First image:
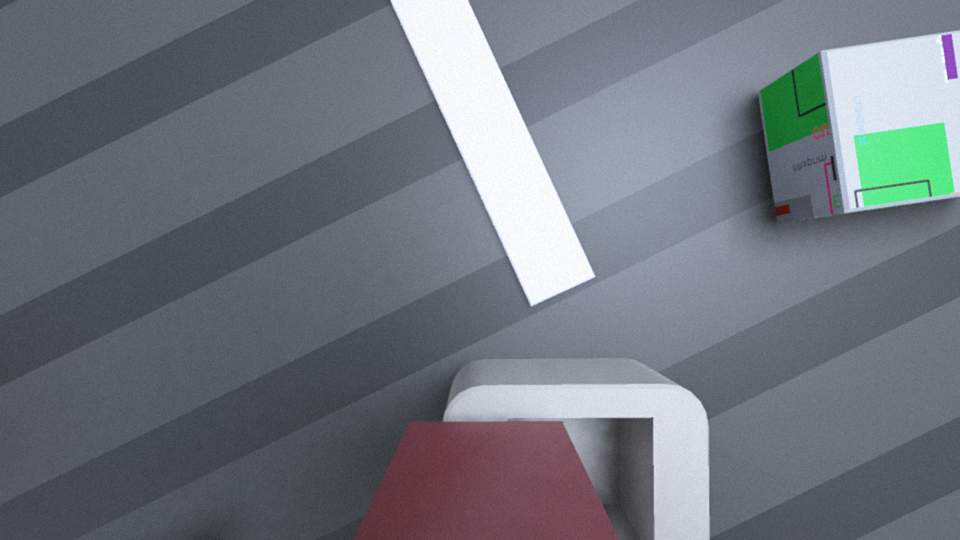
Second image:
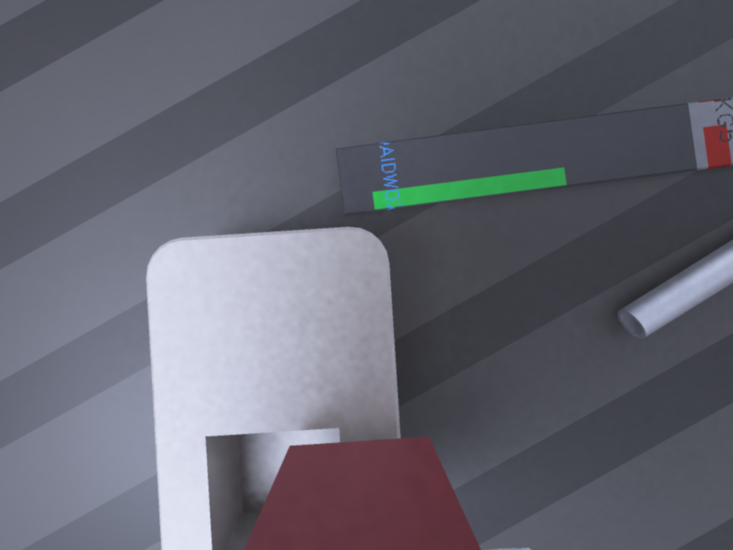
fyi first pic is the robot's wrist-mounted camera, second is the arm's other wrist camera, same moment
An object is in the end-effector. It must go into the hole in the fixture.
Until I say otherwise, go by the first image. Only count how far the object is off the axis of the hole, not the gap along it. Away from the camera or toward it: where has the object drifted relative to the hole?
Toward it
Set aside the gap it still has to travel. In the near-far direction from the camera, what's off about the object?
It's too near the camera.
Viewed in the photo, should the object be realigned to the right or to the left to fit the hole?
Right
